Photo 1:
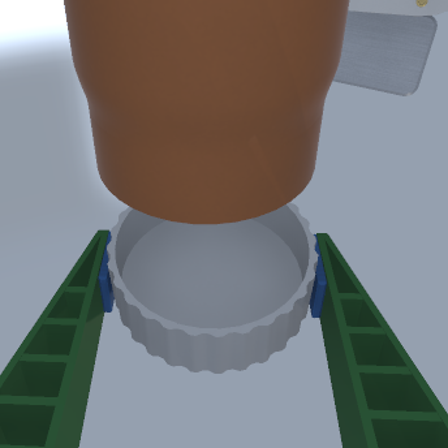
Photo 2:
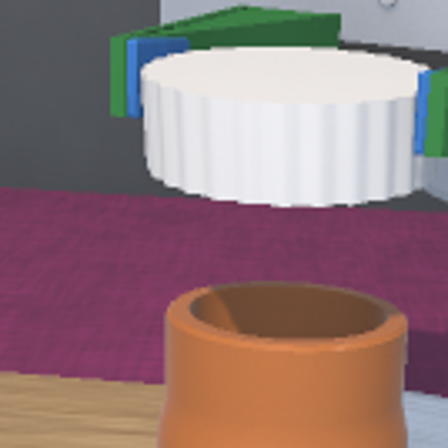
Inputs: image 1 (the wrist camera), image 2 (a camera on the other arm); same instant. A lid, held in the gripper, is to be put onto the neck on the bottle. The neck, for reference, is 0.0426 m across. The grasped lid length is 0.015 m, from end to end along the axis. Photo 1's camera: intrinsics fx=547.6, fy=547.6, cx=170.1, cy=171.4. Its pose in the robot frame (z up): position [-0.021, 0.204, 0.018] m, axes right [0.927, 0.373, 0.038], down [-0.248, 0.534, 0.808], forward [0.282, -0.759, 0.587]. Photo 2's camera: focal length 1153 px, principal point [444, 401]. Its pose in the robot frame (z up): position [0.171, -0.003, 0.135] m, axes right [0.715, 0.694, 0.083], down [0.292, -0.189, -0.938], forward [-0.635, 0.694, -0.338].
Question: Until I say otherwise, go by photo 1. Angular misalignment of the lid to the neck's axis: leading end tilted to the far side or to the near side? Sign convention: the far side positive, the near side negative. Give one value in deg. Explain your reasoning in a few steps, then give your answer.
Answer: Leading end at [210, 243]
10 mm back along its center line: [210, 269]
If it were straight, that would be at [210, 273]
The difference has a component of 3.5 px to the far side
At about 3.04 px/mm, that's 3.5 / 3.04 = 1.2 mm
Its rear end leans asin(1.2 / 10) = 7° that way, so its leading end points to the near side
Answer: -7
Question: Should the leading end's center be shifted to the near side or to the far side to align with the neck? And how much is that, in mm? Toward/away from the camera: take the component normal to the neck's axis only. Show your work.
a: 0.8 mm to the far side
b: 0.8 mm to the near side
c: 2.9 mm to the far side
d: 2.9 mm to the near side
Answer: Photo 1: leading end at [210, 243], neck at [204, 156]
Photo 2: leading end at [295, 164], neck at [289, 310]
Let g be the gap along the axis, d the offset away from photo 1's camera, and s the offset to the right in photo 1
s ≈ 1.4 mm
In photo 1 it looks 20.0 mm out along the axis: 0.82 g - 0.57 d = 20.0
In photo 2 it looks 0.0 mm across the axis (right is positive): -0.43 d + 0.9 s = 0.0
Solving: g = 26.4 mm, d = 2.9 mm
Answer: d
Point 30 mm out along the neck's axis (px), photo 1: [204, 263]
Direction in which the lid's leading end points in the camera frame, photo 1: [-0.05, -0.73, -0.68]
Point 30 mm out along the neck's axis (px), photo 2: [296, 138]
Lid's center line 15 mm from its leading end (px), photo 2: [294, 72]
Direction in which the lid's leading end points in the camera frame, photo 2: [-0.05, 0.90, 0.44]
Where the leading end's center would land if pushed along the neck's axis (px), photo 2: [289, 315]
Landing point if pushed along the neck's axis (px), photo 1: [211, 148]
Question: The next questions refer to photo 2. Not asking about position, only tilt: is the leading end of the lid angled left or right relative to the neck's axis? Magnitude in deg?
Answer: Right, 3 degrees
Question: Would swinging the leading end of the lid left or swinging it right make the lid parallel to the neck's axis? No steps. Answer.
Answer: Left
